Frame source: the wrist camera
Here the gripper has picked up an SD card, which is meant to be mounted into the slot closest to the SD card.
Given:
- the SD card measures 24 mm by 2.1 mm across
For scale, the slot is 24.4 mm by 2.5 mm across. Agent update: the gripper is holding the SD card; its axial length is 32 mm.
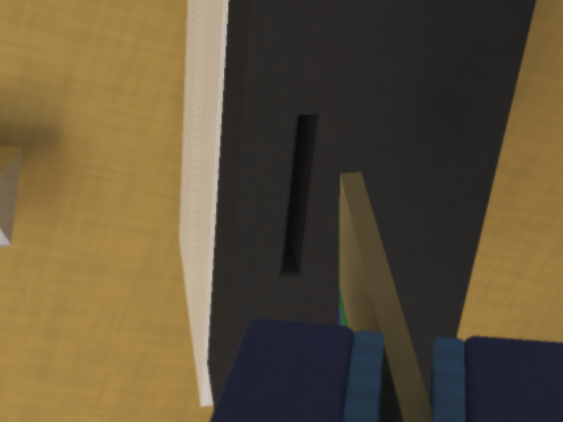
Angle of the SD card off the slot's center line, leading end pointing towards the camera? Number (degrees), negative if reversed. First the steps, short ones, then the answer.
If it were straight, the SD card would be seen about 42° from end-on
It's seen about 41° from end-on
Its back end leans 42 - 41 = 1° nearer to the camera, so its leading end points further from the camera
So: -1
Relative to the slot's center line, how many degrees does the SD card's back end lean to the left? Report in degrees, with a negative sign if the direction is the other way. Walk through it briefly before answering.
Leading end at (349, 266)
20 mm back along its center line: (384, 417)
If it were straight, that would be at (405, 415)
The difference has a component of 21.2 px to the left
At about 11.7 px/mm, that's 21.2 / 11.7 = 1.8 mm
Its back end leans asin(1.8 / 20) = 5° that way, so its leading end points to the right
So: 5
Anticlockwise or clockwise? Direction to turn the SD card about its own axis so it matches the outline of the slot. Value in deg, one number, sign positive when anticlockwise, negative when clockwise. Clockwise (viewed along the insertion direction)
-6
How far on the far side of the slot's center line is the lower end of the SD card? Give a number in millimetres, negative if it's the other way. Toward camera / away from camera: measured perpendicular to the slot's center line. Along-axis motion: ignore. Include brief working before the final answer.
Leading end at (349, 266), slot at (299, 199)
Gap along the axis ≈ 20.2 mm
Pushed straight in, it lands at (309, 164)
Its miss has a component of 29.7 px nearer to the camera
Scale that way ≈ 6.41 px/mm
Offset = 29.7 / 6.41 = 4.6 mm
So: -4.6
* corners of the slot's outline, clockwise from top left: (299, 116), (319, 115), (300, 273), (282, 274)
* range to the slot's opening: 11.1 cm
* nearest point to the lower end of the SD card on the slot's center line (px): (336, 306)
